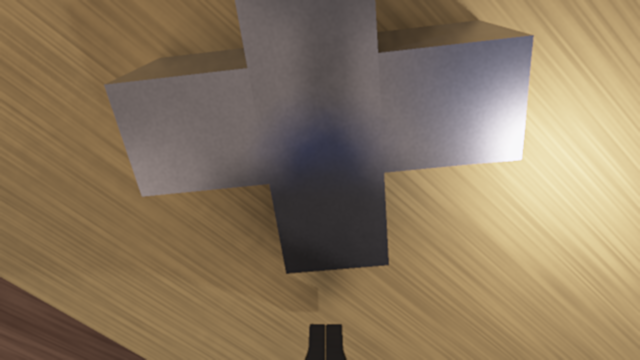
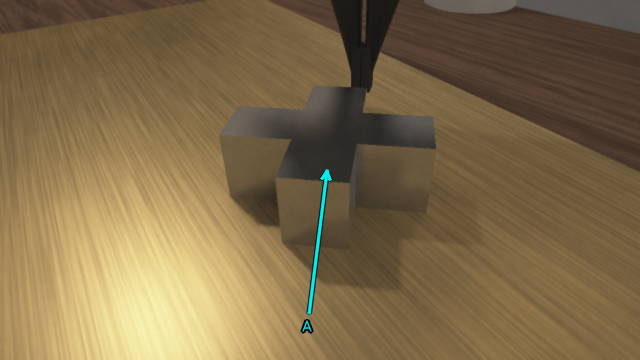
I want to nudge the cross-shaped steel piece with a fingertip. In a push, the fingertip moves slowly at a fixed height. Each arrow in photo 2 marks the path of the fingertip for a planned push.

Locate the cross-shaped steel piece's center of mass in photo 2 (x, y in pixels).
(328, 157)
